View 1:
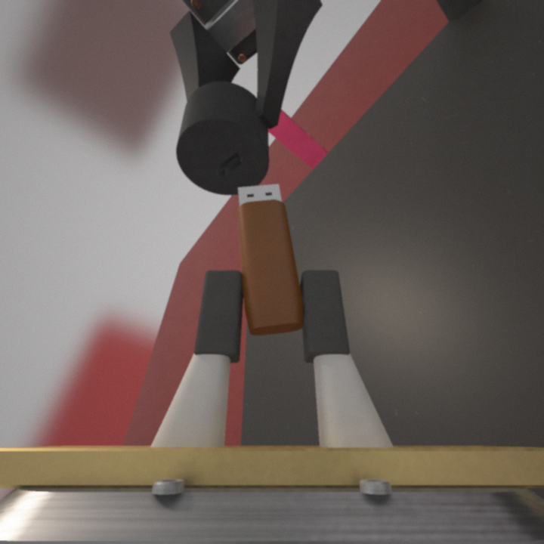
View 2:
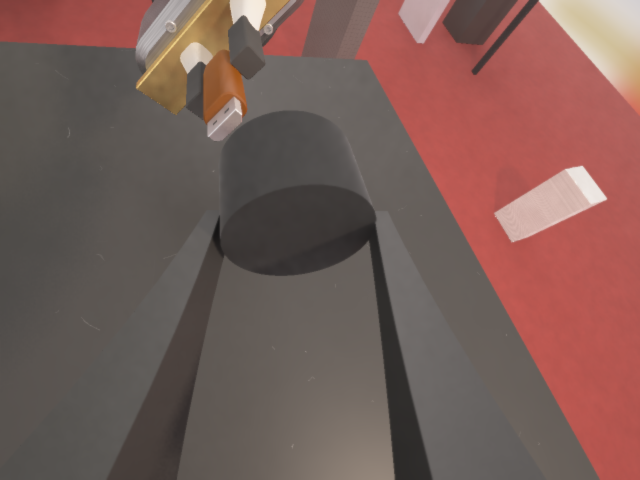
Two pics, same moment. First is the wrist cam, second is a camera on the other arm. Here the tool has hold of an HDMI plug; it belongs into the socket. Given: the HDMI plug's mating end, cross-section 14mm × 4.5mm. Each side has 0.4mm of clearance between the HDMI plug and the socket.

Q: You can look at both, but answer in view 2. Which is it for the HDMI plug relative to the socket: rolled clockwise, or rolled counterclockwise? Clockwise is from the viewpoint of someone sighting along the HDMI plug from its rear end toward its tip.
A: Clockwise

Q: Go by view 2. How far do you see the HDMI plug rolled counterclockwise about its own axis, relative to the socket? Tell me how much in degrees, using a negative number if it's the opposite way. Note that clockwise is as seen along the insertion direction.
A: -38

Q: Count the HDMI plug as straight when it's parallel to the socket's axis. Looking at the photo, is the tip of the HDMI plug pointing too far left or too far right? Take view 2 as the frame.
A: It's pointing too far right.

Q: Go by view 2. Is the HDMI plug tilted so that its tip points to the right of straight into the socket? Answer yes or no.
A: yes

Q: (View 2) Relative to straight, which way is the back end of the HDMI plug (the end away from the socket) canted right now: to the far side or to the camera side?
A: Far side

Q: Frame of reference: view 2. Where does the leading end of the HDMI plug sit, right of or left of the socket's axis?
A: Left

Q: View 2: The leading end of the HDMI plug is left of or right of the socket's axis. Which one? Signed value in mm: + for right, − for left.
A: -17
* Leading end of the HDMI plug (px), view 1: [258, 189]
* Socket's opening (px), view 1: [228, 166]
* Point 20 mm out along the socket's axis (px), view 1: [225, 201]
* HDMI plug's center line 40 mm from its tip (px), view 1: [272, 295]
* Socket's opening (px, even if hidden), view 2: [287, 175]
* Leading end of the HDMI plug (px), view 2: [226, 127]
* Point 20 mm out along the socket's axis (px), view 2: [279, 133]
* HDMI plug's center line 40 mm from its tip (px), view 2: [222, 76]
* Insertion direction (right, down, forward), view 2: [0.19, 0.82, -0.53]
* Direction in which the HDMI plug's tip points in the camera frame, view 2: [0.24, 0.76, -0.61]
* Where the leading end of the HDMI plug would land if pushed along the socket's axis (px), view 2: [229, 181]
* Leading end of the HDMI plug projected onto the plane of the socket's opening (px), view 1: [258, 143]

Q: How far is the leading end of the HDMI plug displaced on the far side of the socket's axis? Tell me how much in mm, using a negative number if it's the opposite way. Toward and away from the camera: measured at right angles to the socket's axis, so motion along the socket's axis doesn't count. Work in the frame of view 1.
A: -12
